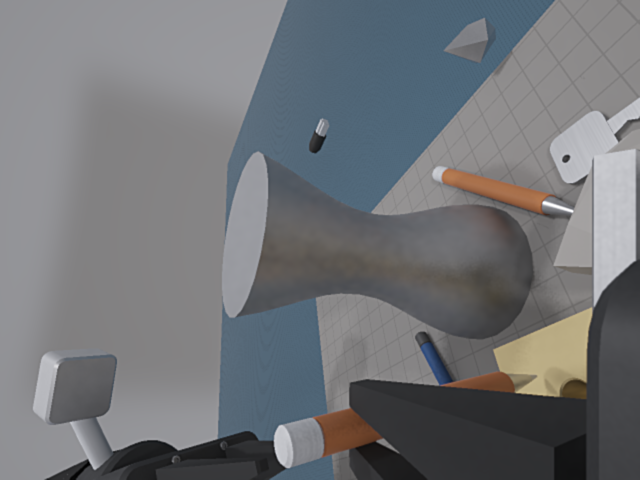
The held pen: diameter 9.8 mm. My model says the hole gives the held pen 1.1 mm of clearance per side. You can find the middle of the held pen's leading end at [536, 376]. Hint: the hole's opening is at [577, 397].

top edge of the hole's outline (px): [573, 379]
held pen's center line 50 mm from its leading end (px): [441, 402]
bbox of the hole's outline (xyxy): [561, 379, 594, 416]
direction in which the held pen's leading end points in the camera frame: [0.87, 0.00, 0.50]
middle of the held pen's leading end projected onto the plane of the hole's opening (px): [544, 376]
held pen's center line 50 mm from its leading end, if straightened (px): [430, 372]

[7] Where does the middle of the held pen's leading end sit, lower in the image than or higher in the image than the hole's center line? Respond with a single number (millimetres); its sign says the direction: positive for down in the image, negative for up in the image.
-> -7

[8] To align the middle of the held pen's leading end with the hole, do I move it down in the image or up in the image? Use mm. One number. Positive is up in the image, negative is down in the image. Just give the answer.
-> -7

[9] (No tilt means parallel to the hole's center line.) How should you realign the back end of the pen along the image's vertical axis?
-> Tilt it up

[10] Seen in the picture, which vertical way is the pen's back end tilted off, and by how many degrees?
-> Down, 10°

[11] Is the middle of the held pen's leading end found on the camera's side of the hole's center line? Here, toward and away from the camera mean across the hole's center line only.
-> no

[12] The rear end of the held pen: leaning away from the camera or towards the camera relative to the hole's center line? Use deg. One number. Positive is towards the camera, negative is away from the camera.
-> 4
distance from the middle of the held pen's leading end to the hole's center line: 14 mm
